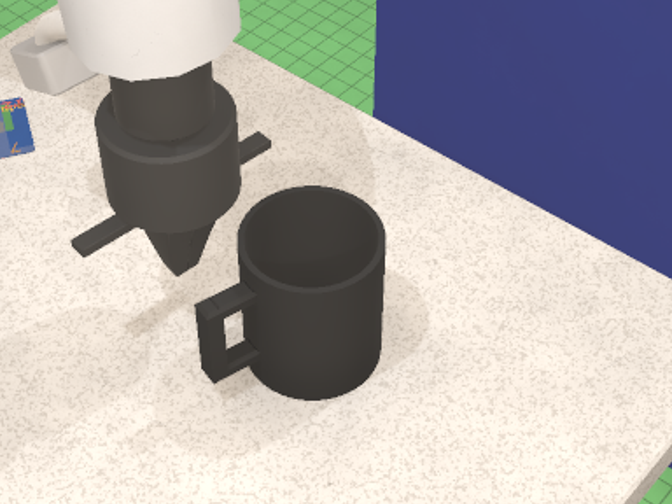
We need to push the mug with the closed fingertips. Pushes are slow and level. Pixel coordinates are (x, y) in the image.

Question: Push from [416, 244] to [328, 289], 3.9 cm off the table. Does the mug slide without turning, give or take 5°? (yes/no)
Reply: yes
